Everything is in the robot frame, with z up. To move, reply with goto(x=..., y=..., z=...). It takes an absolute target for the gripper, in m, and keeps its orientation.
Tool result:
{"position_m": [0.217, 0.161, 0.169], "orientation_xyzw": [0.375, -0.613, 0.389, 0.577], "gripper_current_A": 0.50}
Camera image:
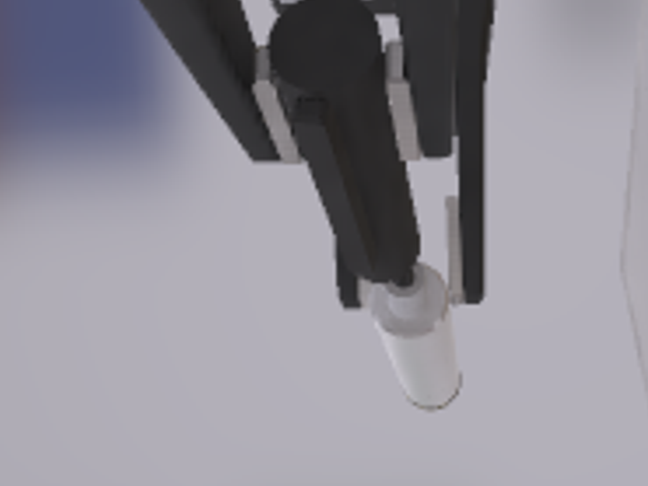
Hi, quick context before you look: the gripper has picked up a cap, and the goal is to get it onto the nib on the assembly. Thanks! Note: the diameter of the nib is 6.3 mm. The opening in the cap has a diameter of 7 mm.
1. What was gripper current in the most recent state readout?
0.50 A
